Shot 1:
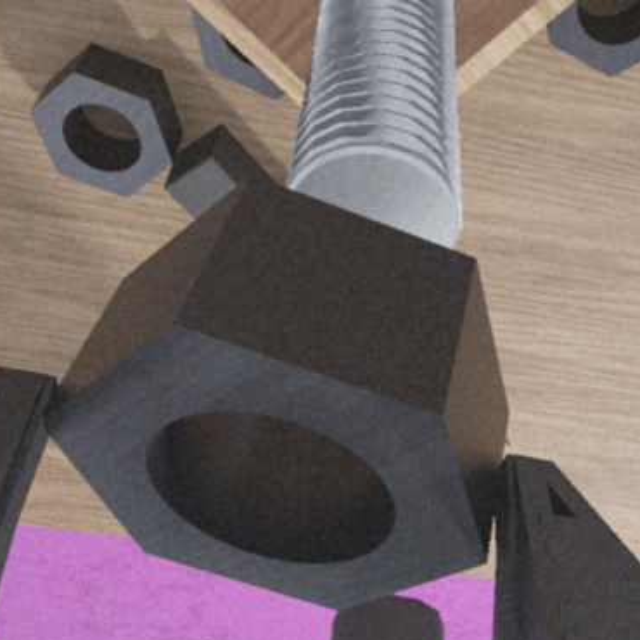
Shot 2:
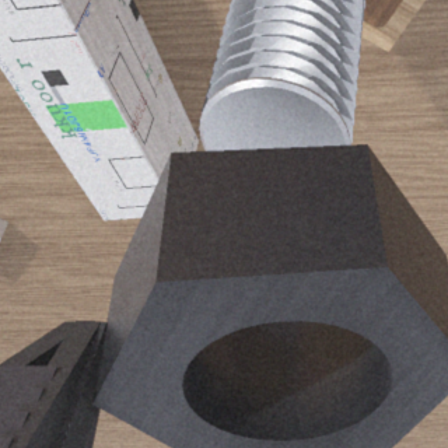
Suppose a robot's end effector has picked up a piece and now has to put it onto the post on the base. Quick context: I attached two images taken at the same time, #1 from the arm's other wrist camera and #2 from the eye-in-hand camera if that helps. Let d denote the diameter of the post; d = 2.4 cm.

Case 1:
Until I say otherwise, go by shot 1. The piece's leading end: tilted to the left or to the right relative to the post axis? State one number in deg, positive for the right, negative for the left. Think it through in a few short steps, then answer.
Leading end at (323, 345)
20 mm back along its center line: (272, 491)
If it were straight, that would be at (306, 489)
The difference has a component of 33.8 px to the left
At about 10.64 px/mm, that's 33.8 / 10.64 = 3.2 mm
Its rear end leans asin(3.2 / 20) = 9° that way, so its leading end points to the right
So: 9
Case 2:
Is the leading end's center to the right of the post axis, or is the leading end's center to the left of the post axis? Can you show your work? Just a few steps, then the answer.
Leading end at (323, 345), post at (371, 228)
Gap along the axis ≈ 23.5 mm
Pushed straight on, it lands at (339, 220)
Its miss has a component of 32.6 px to the left
Scale that way ≈ 7.83 px/mm
Offset = 32.6 / 7.83 = 4.2 mm
So: left
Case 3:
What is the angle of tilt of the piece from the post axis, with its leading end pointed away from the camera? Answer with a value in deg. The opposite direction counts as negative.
-3
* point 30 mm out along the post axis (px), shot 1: (357, 396)
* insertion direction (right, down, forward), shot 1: [-0.01, -0.74, 0.68]
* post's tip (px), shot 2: (275, 145)
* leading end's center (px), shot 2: (285, 263)
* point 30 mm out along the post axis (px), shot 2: (247, 301)
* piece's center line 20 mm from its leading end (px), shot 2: (290, 384)
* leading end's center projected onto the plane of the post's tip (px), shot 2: (303, 146)
